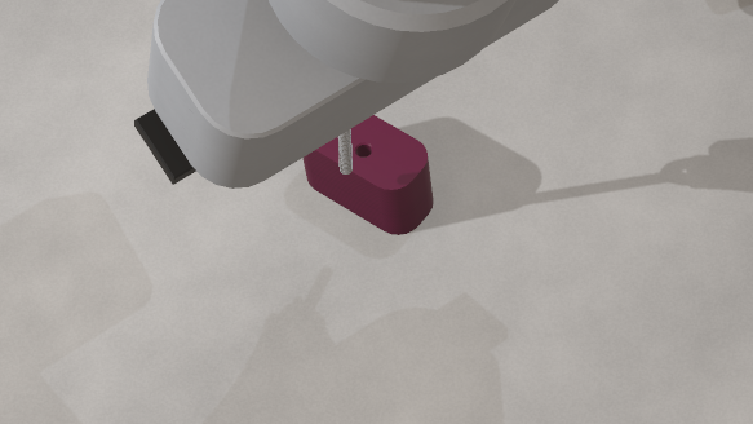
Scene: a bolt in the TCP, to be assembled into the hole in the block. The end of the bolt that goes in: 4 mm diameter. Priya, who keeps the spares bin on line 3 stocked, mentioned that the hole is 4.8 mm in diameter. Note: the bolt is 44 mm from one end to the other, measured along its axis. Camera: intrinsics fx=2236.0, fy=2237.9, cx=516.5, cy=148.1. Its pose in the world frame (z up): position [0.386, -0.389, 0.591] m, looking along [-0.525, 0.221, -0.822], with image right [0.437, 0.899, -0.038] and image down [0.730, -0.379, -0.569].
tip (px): (346, 169)
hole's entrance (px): (364, 150)
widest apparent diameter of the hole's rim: 15 px
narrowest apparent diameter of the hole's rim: 13 px
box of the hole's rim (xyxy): [356, 143, 371, 156]
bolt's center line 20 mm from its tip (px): (344, 135)
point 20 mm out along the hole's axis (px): (357, 112)
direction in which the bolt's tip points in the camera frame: [-0.04, 0.50, 0.87]
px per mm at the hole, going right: 3.3
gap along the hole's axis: 11.8 mm
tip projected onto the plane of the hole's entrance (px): (350, 191)
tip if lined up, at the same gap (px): (360, 127)

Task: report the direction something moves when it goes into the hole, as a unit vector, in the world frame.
[0.00, 0.00, -1.00]

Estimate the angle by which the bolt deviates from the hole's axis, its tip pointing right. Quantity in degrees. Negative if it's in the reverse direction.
-4

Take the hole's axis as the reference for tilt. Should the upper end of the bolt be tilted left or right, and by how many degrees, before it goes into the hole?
Left, 4 degrees

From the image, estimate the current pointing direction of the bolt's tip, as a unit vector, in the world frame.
[-0.11, -0.04, -0.99]

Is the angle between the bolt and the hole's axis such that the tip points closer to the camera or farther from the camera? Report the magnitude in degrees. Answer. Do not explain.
farther, 6 degrees

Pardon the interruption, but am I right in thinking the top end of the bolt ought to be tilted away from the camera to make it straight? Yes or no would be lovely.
Yes

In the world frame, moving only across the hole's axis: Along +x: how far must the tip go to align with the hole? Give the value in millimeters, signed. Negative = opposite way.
-12.0

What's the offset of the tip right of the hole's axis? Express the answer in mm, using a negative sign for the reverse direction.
-6.4

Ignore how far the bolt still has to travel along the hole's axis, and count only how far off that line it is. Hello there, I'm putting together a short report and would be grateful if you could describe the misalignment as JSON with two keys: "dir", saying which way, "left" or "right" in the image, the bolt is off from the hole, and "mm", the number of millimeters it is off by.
{"dir": "left", "mm": 6.4}

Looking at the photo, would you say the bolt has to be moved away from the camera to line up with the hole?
Yes

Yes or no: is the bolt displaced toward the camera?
Yes
